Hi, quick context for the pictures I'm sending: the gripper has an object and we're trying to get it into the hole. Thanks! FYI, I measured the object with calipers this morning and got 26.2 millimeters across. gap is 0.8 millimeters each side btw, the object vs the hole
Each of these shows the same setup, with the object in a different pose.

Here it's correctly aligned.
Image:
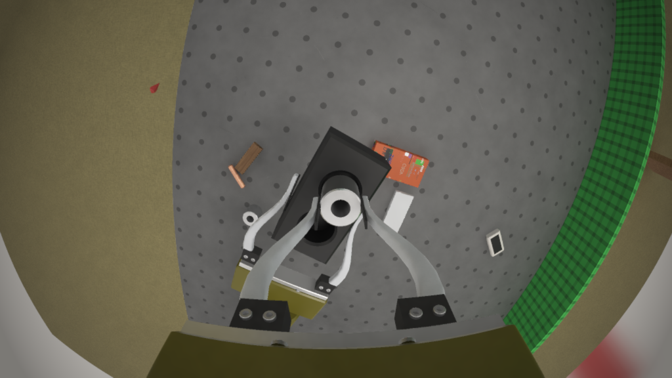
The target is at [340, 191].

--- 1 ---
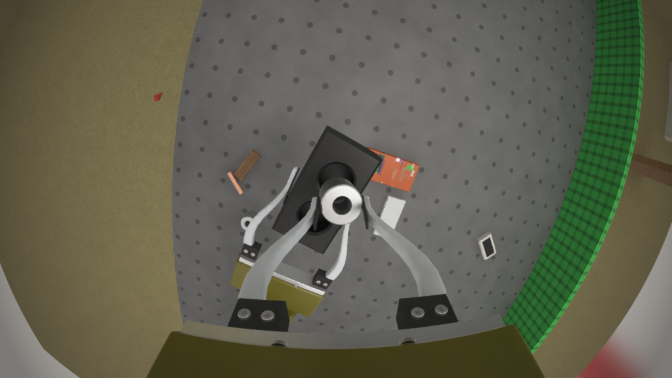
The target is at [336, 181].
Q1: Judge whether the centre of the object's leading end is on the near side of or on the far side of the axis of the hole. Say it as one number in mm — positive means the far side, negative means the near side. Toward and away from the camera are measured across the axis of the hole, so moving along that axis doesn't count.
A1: 4

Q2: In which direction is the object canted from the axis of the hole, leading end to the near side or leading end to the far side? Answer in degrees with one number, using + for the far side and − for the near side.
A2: 4
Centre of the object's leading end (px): [337, 195]
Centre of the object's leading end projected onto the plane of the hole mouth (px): [336, 186]
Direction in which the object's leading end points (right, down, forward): [-0.11, -0.22, 0.97]

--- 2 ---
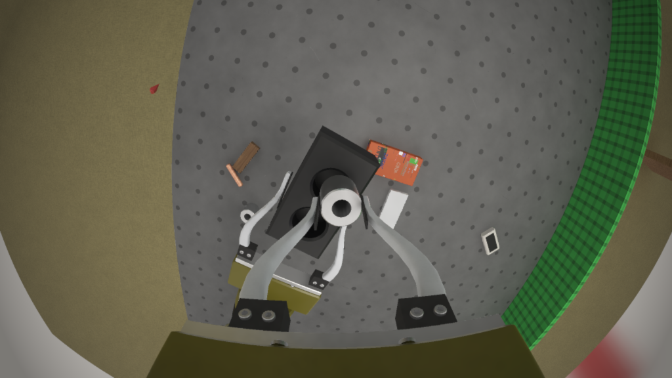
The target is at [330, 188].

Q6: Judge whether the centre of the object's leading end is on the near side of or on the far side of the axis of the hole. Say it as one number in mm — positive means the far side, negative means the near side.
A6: -1
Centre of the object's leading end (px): [338, 192]
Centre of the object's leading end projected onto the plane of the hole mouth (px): [338, 187]
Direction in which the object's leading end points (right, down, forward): [-0.06, -0.36, 0.93]

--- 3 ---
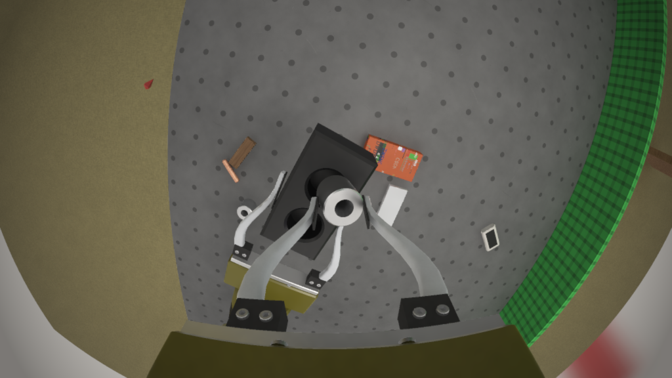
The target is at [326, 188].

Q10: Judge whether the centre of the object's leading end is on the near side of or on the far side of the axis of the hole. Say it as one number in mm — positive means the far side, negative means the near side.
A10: 1

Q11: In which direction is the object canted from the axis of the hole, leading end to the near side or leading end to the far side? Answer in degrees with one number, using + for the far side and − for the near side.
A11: 3
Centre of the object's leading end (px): [334, 192]
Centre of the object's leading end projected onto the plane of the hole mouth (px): [334, 190]
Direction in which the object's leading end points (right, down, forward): [-0.23, -0.36, 0.91]

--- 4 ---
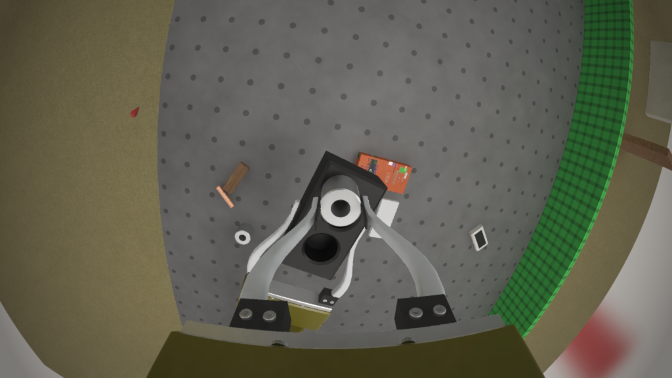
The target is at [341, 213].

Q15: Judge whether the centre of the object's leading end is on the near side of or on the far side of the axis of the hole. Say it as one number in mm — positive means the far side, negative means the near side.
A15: -20
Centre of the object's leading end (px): [340, 192]
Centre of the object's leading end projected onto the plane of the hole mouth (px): [339, 189]
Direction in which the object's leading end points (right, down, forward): [0.01, -0.36, 0.93]

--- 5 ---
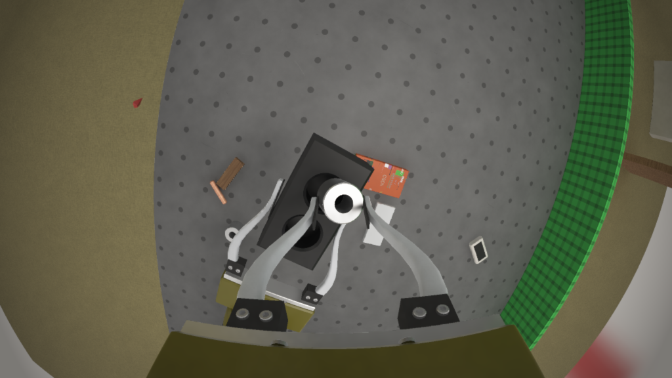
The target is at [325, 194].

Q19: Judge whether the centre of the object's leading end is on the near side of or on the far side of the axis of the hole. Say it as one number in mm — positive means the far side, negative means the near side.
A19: 2

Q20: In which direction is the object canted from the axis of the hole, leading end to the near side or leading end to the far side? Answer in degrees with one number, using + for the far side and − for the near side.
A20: 6
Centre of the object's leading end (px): [335, 196]
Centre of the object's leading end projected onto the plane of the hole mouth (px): [334, 194]
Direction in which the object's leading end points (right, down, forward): [-0.21, -0.14, 0.97]

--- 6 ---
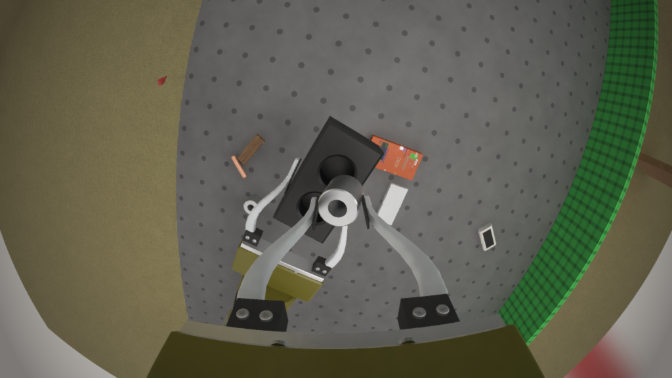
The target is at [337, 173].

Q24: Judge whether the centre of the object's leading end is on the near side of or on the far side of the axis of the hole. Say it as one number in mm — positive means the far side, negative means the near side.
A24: 6

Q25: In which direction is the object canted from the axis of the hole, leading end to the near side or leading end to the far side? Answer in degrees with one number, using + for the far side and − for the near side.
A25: -1
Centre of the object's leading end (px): [345, 192]
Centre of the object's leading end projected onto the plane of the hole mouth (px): [344, 180]
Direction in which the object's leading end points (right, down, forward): [0.22, -0.37, 0.90]

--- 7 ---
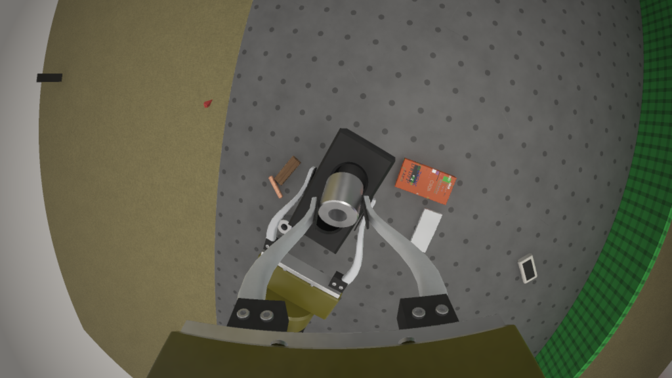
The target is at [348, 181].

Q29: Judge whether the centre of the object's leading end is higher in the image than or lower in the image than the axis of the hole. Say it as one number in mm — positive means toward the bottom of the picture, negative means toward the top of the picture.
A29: -2

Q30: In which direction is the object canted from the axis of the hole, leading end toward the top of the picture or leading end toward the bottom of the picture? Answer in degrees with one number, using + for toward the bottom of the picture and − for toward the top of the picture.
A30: -32
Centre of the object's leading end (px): [344, 186]
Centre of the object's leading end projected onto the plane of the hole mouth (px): [351, 179]
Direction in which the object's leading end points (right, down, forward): [0.19, -0.70, 0.69]
